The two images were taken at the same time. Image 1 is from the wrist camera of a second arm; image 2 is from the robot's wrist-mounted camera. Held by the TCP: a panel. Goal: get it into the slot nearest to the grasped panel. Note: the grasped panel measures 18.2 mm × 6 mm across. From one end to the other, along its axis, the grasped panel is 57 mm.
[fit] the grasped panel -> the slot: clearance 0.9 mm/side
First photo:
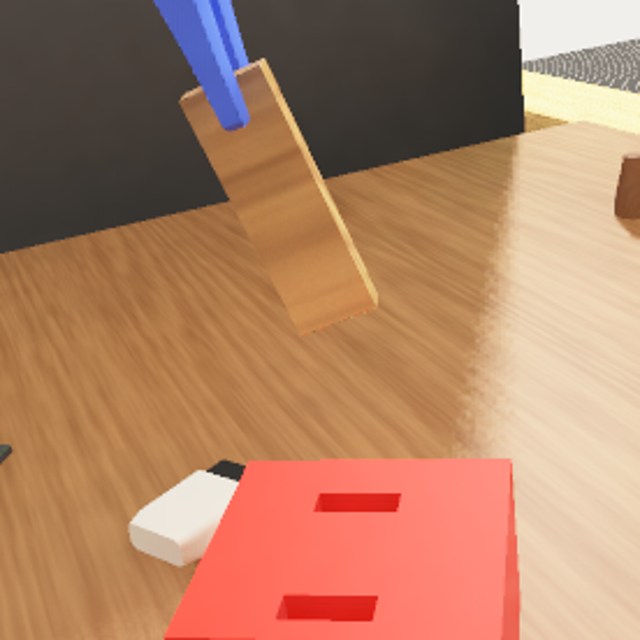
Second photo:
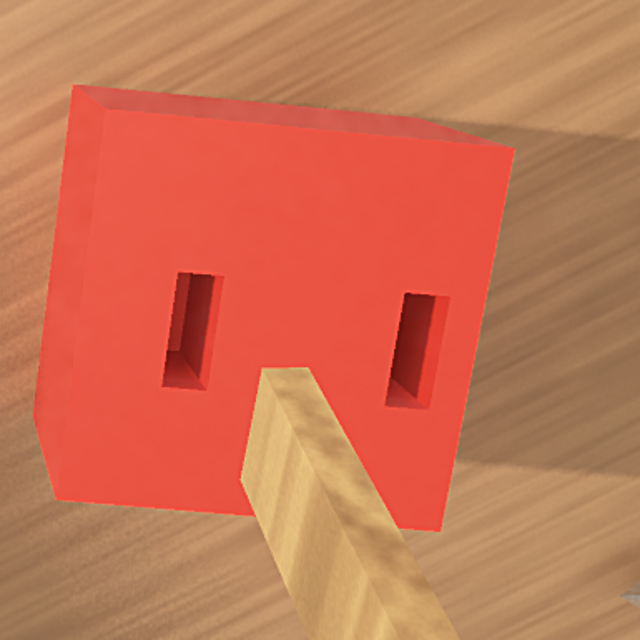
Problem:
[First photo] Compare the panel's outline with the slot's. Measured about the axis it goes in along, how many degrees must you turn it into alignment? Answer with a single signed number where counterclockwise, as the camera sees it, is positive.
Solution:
-4 degrees

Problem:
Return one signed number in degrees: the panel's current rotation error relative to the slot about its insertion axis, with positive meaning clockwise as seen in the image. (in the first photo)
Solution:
-4

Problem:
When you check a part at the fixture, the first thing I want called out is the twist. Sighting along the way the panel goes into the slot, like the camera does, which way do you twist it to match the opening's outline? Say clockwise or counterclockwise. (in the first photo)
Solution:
clockwise

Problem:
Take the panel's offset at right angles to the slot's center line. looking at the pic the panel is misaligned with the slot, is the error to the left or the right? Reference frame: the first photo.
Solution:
to the right

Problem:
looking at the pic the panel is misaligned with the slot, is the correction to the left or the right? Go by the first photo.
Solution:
to the left

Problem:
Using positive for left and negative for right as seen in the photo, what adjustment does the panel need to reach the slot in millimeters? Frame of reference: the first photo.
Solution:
+1.4 mm

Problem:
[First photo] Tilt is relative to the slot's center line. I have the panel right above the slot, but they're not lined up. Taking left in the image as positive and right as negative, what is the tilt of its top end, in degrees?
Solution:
18°

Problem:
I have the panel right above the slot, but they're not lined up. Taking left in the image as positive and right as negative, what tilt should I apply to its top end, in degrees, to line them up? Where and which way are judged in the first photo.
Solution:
-18°

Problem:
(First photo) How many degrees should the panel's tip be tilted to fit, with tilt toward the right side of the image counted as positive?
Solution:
-18°
